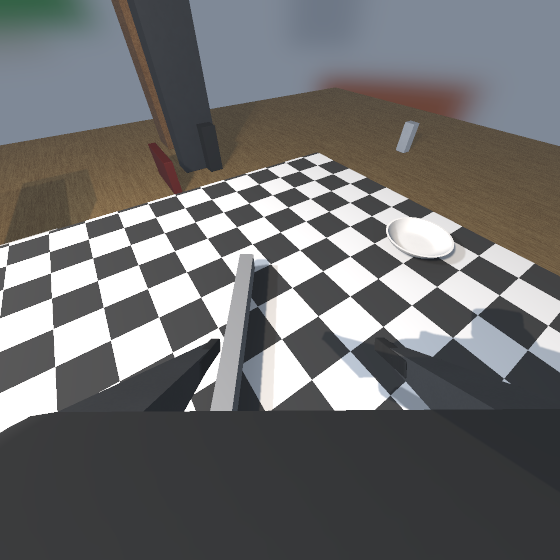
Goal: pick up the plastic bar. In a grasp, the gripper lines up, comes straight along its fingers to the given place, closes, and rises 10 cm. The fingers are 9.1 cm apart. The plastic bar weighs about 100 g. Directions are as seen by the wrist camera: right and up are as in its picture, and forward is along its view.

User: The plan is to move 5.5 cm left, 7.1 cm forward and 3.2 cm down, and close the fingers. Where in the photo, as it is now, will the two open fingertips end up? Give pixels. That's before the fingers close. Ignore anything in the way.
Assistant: (178, 358) and (280, 358)

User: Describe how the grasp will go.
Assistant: The fingers miss it, and close on air.
